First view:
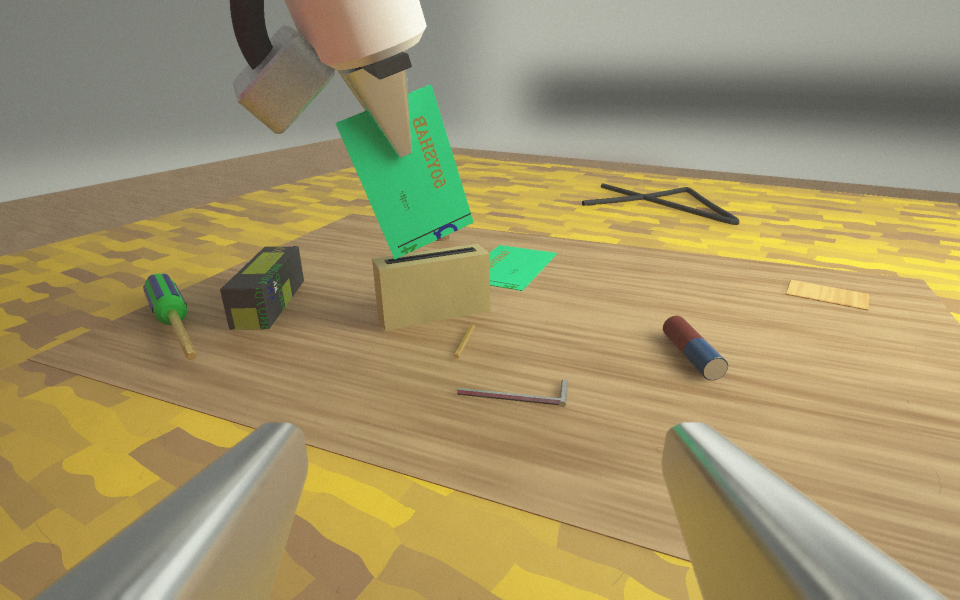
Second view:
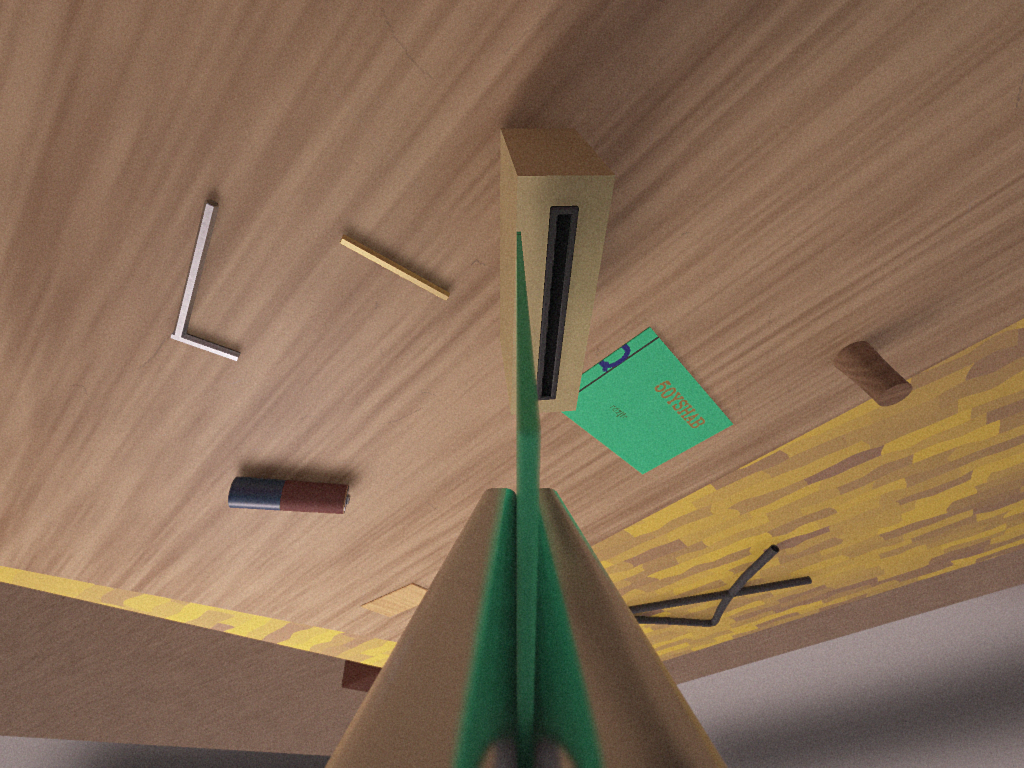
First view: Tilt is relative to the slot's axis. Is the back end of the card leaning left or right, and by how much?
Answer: Left, 15°
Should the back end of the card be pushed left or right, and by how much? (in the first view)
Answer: Right, 15°
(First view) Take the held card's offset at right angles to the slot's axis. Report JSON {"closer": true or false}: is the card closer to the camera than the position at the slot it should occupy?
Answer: {"closer": true}
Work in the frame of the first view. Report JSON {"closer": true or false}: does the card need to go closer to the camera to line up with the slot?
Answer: {"closer": false}
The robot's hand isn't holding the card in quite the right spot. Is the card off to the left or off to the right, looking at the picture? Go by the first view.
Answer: It's off to the right.
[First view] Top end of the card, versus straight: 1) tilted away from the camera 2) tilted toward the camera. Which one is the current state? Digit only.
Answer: 2
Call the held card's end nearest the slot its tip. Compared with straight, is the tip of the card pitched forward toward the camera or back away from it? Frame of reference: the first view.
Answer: The tip is pitched back away from the camera.
